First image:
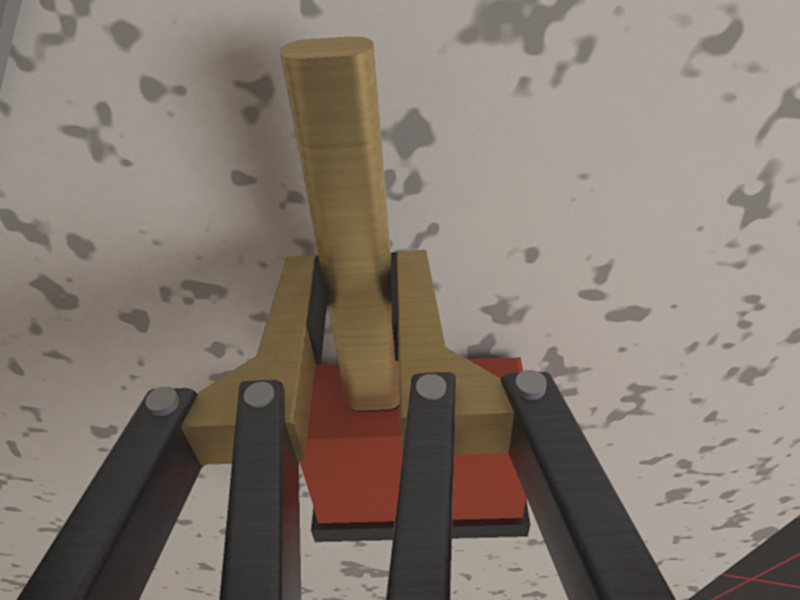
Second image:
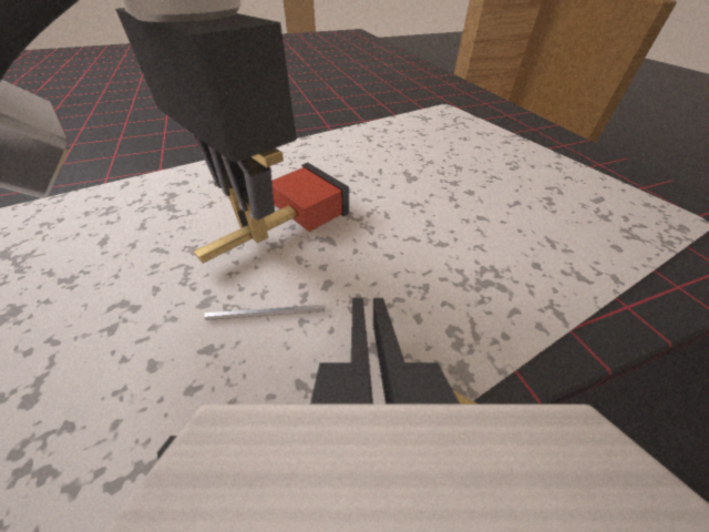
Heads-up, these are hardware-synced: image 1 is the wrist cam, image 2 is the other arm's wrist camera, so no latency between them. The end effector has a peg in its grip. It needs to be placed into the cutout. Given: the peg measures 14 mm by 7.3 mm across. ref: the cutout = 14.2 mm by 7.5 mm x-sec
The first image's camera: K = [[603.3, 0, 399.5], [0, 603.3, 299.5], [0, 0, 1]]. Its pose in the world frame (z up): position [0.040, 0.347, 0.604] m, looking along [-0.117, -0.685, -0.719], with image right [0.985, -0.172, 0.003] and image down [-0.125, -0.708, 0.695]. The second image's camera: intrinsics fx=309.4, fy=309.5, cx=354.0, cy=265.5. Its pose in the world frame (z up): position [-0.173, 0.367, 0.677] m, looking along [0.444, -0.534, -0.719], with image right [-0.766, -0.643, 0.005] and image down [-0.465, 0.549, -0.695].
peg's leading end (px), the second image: [292, 211]
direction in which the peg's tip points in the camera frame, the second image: [0.73, -0.49, 0.48]
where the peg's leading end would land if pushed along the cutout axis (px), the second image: [293, 210]
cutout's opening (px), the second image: [293, 211]
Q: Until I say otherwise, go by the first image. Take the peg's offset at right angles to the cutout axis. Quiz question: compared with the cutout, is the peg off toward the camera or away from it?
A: Toward it
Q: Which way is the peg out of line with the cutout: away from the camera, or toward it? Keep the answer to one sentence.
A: It is out of line toward the camera.
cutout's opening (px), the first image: [374, 398]
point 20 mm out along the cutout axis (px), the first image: [367, 345]
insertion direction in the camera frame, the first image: [0.05, 0.72, 0.69]
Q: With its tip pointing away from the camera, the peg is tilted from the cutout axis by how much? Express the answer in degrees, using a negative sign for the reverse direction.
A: 0
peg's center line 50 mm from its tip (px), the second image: [241, 236]
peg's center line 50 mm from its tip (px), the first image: [352, 237]
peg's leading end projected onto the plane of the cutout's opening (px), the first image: [374, 401]
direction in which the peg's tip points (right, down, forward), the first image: [0.05, 0.72, 0.69]
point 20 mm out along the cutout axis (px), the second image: [274, 220]
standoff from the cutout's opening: 1.6 mm
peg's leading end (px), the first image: [373, 397]
